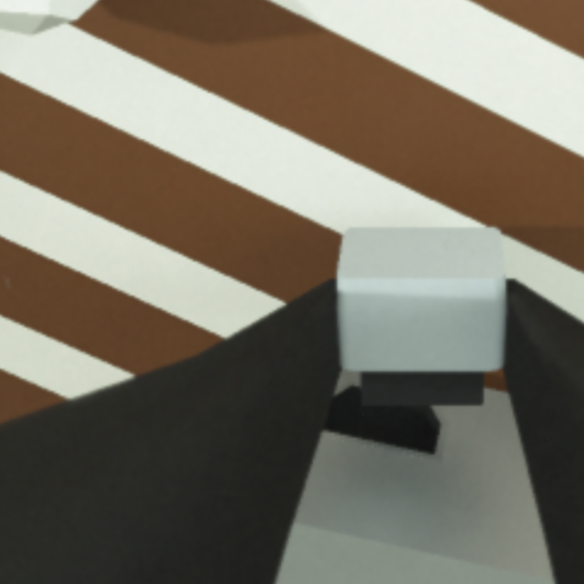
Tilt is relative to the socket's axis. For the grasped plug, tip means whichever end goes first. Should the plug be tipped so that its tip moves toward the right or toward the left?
Its tip should move toward the left.

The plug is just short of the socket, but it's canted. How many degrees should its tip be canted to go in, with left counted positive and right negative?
+8°

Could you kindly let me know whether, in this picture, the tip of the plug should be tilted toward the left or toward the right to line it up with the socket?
The tip should be tilted toward the left.

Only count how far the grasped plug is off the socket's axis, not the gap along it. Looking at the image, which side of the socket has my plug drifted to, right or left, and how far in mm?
Right, 6 mm

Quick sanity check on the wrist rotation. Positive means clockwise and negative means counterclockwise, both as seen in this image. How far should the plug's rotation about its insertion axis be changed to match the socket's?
9°

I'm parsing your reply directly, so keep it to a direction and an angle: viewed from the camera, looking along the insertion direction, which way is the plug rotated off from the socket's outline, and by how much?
counterclockwise 9°
